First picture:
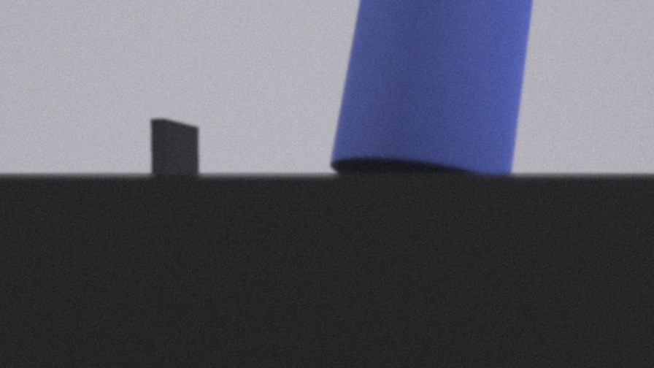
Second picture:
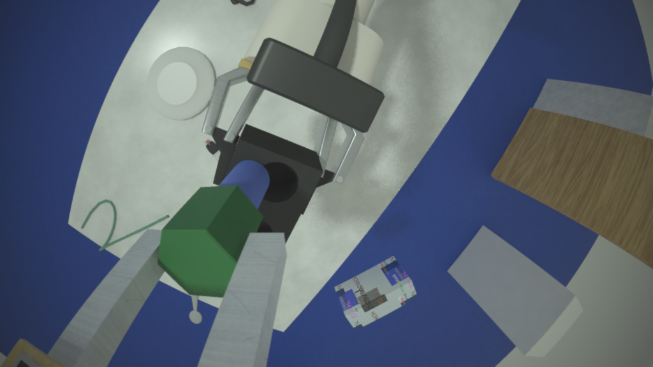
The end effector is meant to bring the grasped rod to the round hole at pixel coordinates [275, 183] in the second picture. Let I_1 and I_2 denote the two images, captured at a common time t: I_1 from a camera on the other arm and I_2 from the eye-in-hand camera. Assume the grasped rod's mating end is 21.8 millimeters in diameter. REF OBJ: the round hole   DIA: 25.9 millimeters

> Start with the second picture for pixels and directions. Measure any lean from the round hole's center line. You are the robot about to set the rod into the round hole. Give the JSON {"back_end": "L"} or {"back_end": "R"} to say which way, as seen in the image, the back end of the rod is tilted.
{"back_end": "L"}
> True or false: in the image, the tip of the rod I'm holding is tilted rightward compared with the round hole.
True
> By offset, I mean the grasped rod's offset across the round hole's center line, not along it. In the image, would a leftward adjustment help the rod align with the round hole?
No
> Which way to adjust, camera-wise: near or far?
Far.
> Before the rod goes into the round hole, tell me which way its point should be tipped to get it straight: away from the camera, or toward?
Toward
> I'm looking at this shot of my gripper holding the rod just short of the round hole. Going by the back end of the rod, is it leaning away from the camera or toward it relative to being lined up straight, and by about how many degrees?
Toward the camera, 2°
